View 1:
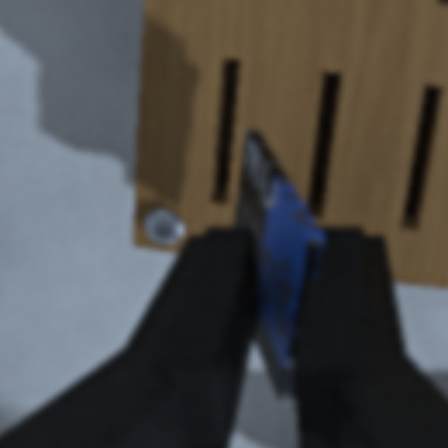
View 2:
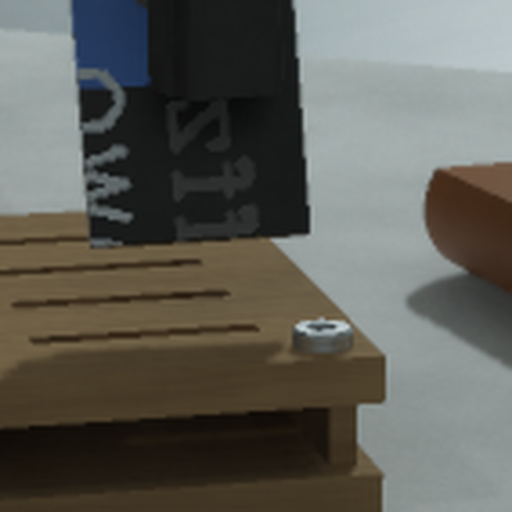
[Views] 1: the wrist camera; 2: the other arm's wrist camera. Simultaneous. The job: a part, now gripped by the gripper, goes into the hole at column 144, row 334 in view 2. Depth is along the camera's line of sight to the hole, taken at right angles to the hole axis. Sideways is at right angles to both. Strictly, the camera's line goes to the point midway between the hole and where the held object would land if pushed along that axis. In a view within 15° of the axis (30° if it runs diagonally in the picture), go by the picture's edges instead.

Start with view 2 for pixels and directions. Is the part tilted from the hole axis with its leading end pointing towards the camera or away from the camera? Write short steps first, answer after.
If it were straight, the part would be seen about 77° from end-on
It's seen about 97° from end-on
Its rear end leans 97 - 77 = 20° away from the camera, so its leading end points towards the camera
Answer: towards
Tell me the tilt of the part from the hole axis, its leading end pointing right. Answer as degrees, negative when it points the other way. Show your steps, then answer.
Leading end at x=200, y=241
10 mm back along its center line: x=193, y=147
If it were straight, that would be at x=199, y=148
The difference has a component of 6.0 px left
At about 9.31 px/mm, that's 6.0 / 9.31 = 0.6 mm
Its rear end leans asin(0.6 / 10) = 3° that way, so its leading end points right
Answer: 3
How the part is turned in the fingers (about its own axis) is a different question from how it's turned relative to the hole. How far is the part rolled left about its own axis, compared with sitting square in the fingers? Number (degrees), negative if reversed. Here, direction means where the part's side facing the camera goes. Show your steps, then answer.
Across its leading end, its midline runs from x=90, y=248 to x=309, y=234
Square in the fingers, that would run from x=95, y=244 to x=302, y=238
So it's rolled about 12° left
Answer: 12
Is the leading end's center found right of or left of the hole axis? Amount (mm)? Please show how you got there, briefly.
Leading end at x=200, y=241, hole at x=144, y=334
Gap along the axis ≈ 8.6 mm
Pushed straight in, it lands at x=201, y=319
Its miss has a component of 56.7 px right
Scale that way ≈ 9.19 px/mm
Offset = 56.7 / 9.19 = 6.2 mm
Answer: right, 6.2 mm
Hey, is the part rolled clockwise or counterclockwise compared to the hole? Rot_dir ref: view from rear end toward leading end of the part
clockwise
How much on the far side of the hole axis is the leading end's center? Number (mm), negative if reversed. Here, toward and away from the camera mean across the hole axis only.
5.8
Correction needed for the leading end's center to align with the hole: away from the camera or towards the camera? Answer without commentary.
towards
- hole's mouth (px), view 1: x=224, y=134
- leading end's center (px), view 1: x=242, y=202
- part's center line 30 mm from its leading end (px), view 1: x=295, y=314
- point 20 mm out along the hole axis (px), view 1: x=200, y=187
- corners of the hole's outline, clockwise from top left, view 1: x=221, y=57, x=241, y=59, x=228, y=205, x=210, y=203
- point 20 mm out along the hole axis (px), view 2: x=141, y=146
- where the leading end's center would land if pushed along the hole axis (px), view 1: x=249, y=179
